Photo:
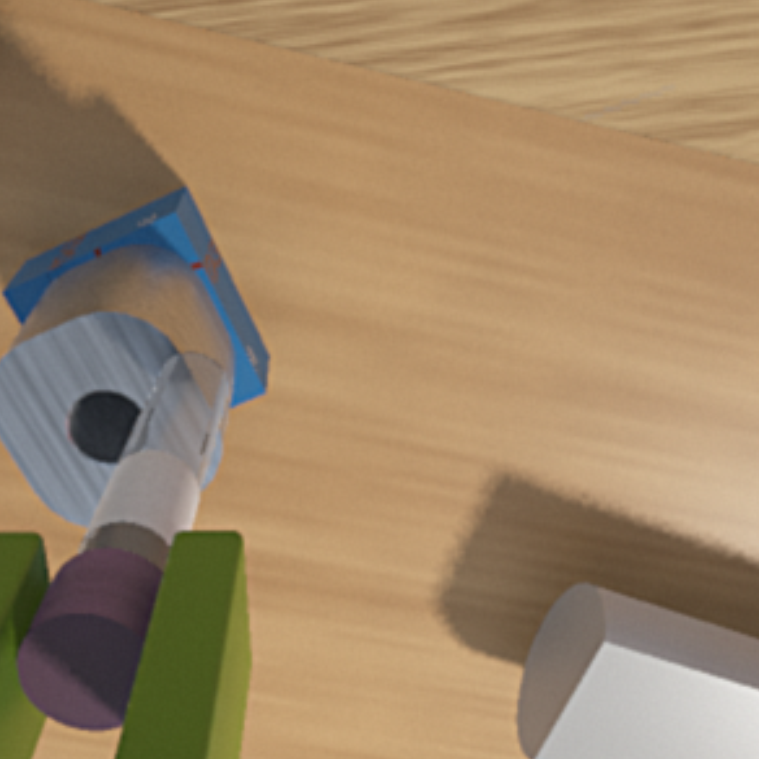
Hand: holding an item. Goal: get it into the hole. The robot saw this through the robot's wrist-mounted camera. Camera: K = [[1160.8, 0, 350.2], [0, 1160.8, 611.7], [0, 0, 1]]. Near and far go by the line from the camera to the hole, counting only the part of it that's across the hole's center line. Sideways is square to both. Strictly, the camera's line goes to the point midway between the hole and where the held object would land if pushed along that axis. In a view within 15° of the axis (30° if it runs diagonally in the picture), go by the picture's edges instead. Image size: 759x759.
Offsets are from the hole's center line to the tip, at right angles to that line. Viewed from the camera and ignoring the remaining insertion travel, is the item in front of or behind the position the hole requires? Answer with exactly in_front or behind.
in_front
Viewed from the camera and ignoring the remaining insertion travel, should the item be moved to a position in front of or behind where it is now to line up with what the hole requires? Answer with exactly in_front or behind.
behind
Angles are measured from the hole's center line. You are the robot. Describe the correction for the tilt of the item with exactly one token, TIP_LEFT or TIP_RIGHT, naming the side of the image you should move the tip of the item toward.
TIP_LEFT
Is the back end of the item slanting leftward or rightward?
It slants leftward.
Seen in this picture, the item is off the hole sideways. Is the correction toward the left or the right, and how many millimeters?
Toward the left, 9.2 mm
